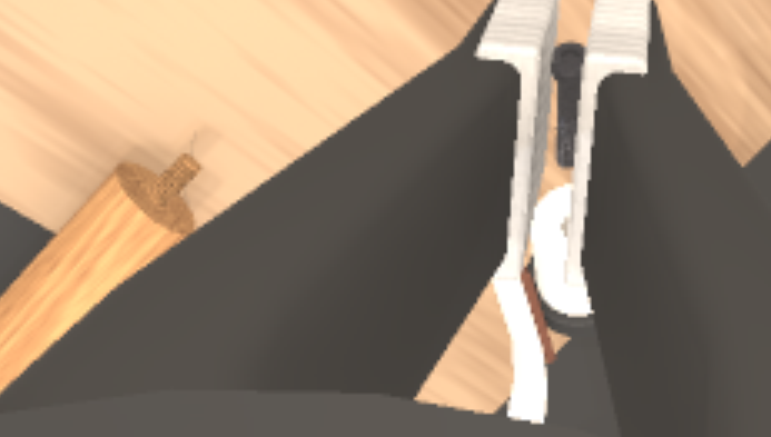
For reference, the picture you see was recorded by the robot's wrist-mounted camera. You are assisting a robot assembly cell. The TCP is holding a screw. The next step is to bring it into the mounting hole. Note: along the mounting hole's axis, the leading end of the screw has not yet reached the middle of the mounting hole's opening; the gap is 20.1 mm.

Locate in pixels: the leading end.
(566, 159)
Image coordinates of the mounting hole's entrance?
(576, 226)
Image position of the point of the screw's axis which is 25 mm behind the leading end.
(570, 65)
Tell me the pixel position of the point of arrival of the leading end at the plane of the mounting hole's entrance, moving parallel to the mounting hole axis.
(570, 221)
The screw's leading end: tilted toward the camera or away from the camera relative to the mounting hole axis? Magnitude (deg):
Away, 0.5°
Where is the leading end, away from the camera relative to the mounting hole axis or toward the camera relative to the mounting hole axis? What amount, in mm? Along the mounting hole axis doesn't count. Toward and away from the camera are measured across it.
Away, 0.9 mm
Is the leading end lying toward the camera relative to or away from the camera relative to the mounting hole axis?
Away
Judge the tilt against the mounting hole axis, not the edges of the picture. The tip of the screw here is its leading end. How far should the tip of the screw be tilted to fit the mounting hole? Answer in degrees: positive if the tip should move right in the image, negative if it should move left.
+2.4°
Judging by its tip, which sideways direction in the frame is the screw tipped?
Left
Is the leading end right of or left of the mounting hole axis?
Left
